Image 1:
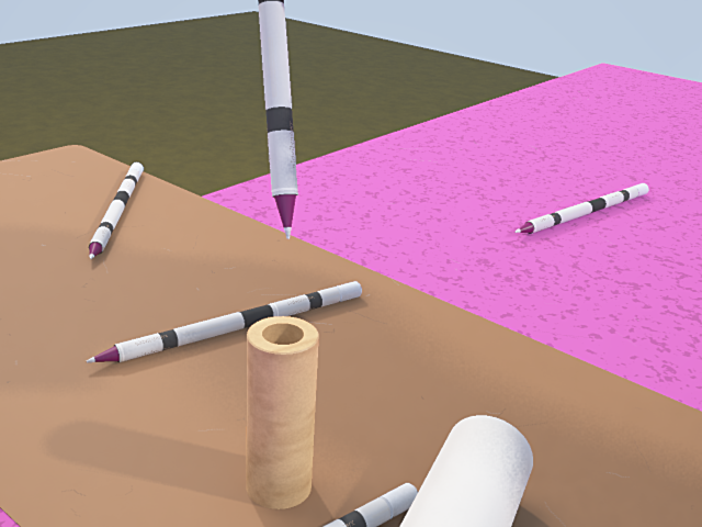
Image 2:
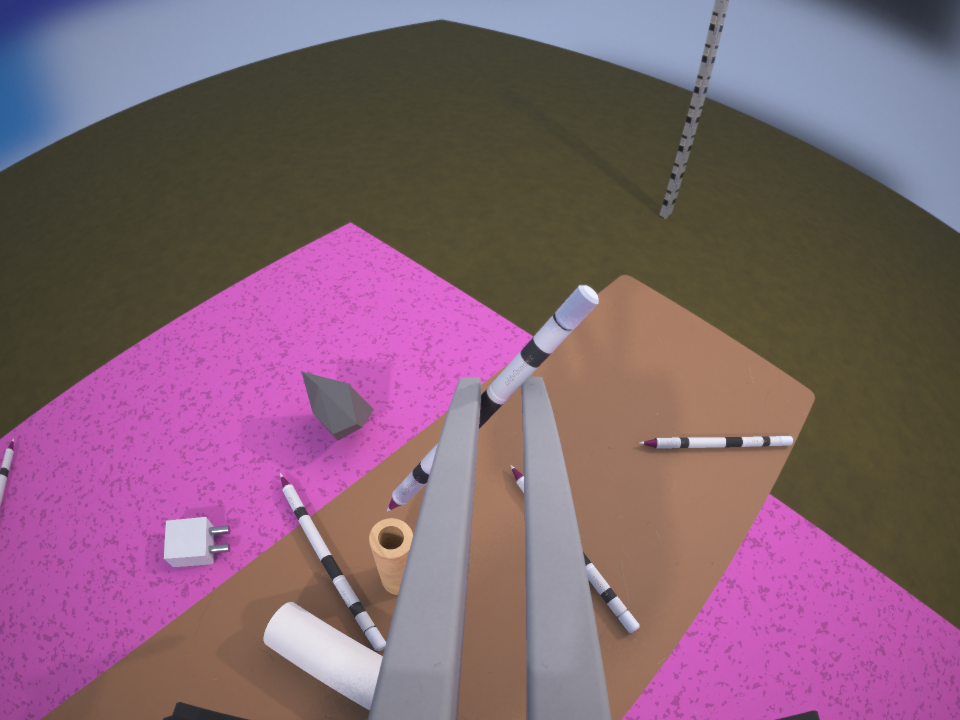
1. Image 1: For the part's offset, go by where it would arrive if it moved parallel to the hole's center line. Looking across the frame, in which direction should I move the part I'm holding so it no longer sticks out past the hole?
To the left.

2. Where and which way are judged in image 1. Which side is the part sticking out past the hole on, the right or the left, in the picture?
right

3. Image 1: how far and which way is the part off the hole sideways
0.7 mm right

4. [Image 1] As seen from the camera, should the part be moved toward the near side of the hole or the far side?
near

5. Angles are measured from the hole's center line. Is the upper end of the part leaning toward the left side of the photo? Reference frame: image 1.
Yes

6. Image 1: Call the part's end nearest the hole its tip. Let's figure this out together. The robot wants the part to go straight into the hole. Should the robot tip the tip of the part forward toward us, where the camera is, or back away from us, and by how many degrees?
Back away from us, 30 degrees.
